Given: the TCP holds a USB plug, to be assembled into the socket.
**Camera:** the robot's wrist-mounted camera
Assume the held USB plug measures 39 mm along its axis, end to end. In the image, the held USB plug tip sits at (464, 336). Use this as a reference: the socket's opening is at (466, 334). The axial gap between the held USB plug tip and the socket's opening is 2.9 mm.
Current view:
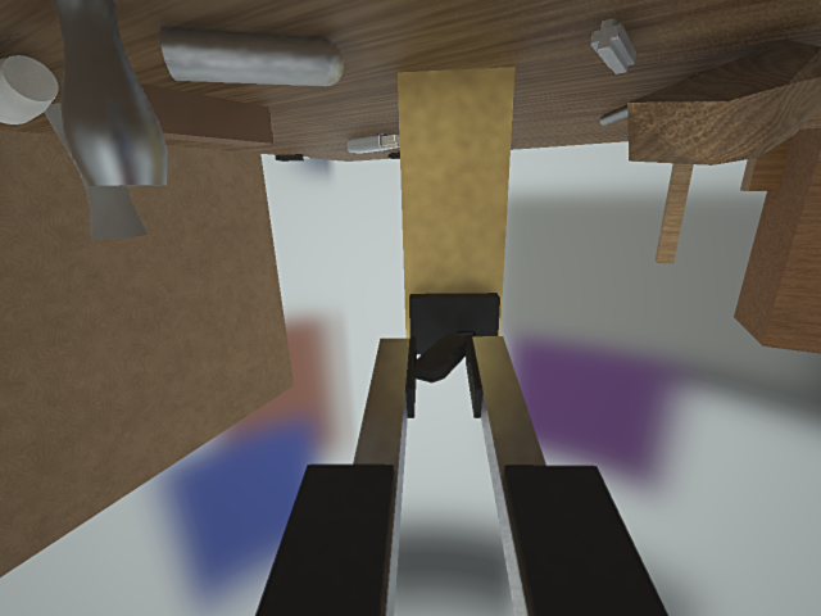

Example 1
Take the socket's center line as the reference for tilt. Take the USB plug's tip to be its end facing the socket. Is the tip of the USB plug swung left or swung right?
It's swung right.
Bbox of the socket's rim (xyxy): [456, 331, 475, 337]
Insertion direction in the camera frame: [0.05, -0.31, 0.95]
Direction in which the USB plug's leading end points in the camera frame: [0.51, -0.29, 0.81]
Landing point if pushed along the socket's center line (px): (464, 334)
